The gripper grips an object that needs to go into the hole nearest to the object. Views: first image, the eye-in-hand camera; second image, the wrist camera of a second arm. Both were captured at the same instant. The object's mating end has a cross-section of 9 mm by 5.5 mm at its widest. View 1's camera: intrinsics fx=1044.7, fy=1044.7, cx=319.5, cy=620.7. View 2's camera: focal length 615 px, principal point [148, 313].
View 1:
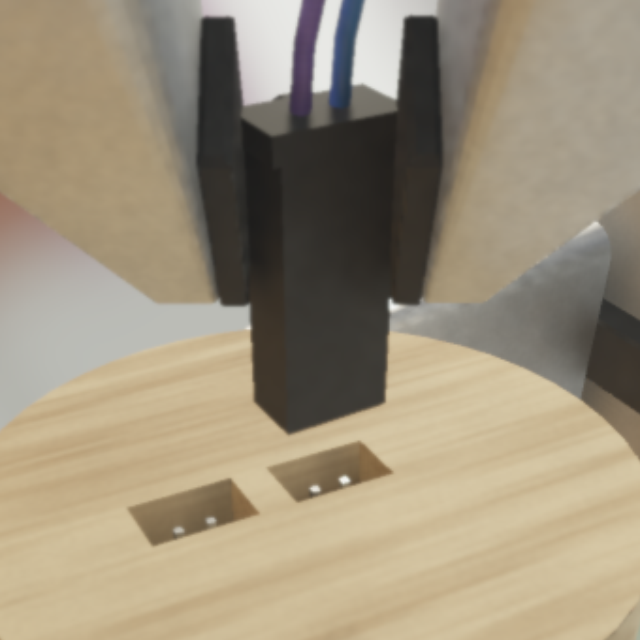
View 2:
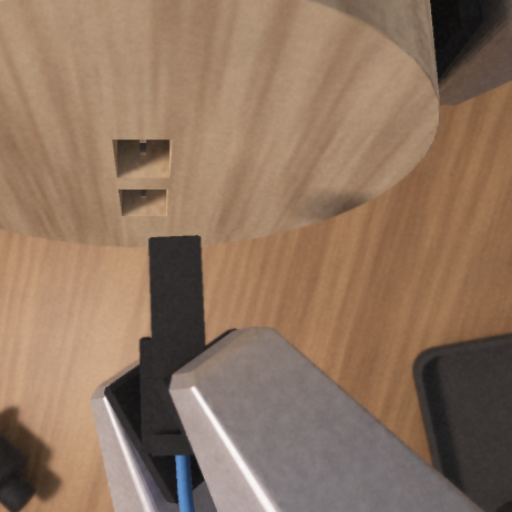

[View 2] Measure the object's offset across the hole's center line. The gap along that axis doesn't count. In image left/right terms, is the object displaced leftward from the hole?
No

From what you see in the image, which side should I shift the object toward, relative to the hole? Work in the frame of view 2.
The left

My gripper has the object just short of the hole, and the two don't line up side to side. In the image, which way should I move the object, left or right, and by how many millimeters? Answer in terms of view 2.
Left, 4 mm

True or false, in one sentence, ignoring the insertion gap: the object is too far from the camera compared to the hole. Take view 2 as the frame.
True, it is too far from the camera.

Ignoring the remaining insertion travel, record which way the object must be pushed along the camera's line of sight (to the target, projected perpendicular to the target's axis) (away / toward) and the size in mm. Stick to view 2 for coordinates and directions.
Toward, 3 mm

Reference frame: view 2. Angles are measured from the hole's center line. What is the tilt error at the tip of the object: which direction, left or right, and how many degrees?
Left, 2°
